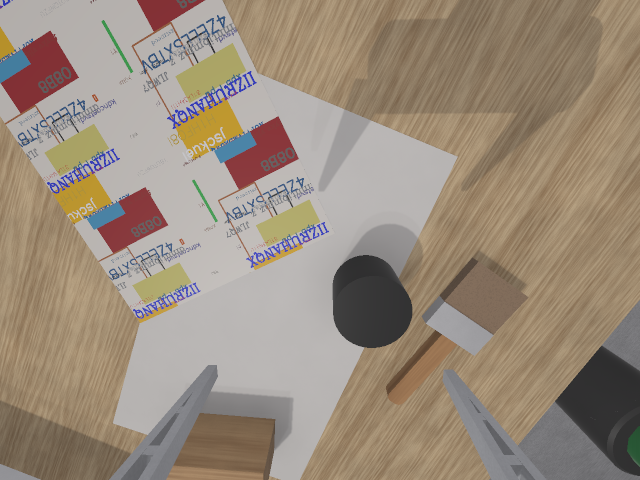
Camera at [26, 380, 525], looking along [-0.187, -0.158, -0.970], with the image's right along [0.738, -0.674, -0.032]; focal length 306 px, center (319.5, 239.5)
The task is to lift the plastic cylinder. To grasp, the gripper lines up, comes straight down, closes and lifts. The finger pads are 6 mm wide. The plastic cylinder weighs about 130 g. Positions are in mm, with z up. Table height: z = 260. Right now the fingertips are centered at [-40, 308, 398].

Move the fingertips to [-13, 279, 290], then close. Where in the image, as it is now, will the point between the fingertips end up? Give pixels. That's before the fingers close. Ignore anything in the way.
[377, 290]

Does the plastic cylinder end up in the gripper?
Yes
